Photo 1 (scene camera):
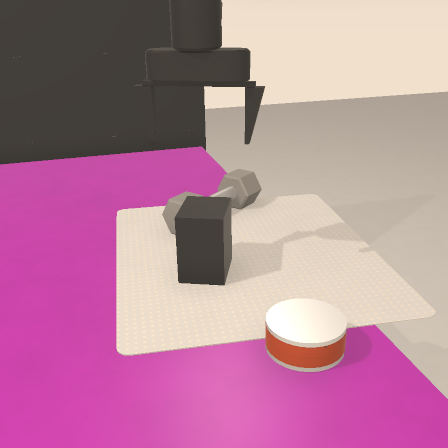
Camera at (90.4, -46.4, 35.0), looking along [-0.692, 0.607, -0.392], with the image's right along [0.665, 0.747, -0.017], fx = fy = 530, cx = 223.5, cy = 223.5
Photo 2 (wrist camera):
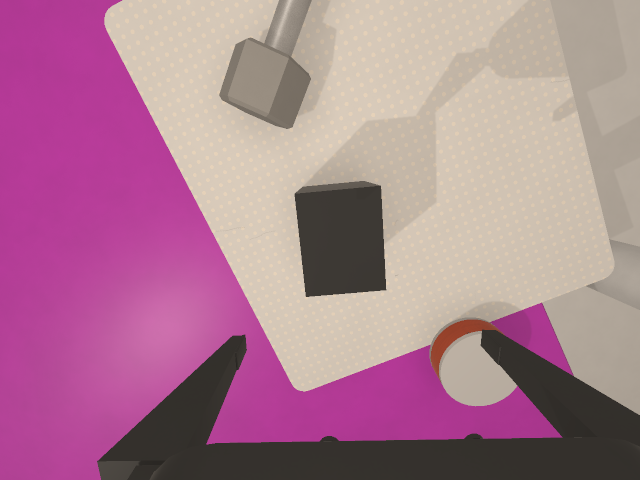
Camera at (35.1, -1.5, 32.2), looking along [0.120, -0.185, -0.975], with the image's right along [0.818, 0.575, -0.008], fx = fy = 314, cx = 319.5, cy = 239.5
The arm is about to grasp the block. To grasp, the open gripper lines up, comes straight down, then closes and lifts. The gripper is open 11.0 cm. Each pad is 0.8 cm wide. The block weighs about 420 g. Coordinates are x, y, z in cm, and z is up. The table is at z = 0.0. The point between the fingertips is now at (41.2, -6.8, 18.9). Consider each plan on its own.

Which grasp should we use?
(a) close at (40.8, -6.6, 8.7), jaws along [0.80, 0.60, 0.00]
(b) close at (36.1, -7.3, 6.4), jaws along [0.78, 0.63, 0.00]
(a)

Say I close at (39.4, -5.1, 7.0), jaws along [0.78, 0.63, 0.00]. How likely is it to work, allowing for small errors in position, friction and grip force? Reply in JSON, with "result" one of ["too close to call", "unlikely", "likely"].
{"result": "likely"}

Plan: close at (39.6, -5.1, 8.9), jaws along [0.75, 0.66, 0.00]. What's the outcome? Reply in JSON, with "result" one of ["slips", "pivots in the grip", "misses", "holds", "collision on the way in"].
{"result": "holds"}
